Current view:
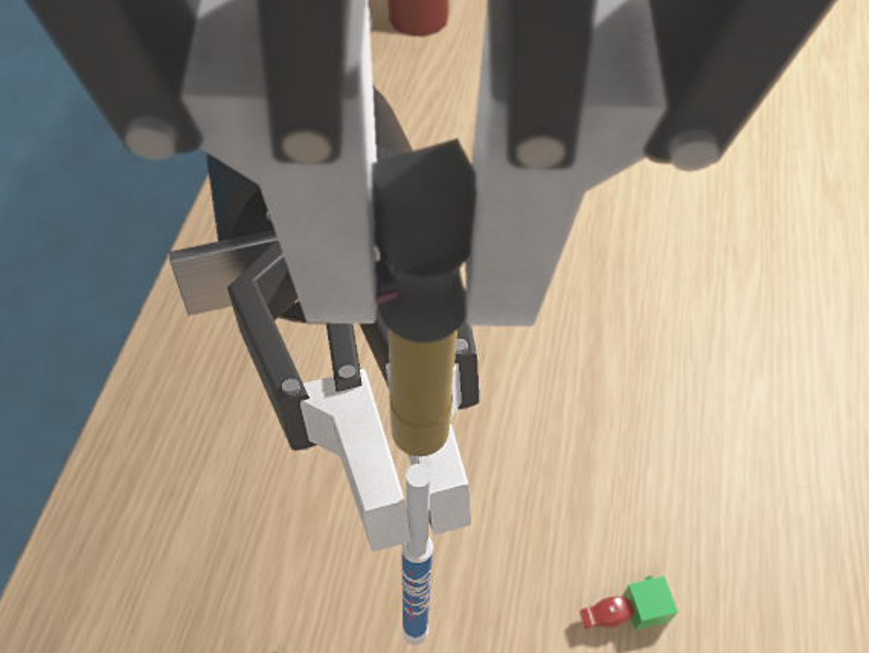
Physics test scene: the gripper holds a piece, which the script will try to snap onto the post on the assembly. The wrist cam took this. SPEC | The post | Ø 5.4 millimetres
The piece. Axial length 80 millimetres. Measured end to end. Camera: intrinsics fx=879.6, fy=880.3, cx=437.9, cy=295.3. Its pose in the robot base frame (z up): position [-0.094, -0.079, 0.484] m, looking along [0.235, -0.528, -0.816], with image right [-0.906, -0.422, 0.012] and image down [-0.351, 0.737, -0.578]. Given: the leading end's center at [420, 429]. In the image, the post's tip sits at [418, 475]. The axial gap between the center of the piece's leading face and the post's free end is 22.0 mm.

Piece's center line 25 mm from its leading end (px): [421, 375]
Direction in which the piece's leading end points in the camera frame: [-0.03, 0.50, 0.86]
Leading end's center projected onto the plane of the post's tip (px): [419, 475]
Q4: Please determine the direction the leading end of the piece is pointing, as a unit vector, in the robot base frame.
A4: [0.05, -0.07, -1.00]
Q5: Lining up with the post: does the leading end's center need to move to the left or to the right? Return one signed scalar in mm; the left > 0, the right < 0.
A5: 0.1
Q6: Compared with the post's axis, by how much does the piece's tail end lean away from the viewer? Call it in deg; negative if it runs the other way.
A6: -5
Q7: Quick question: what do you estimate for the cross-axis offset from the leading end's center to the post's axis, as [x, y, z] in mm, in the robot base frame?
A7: [0.1, -0.1, 0.0]
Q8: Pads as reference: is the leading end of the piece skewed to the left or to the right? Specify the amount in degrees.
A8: 0°
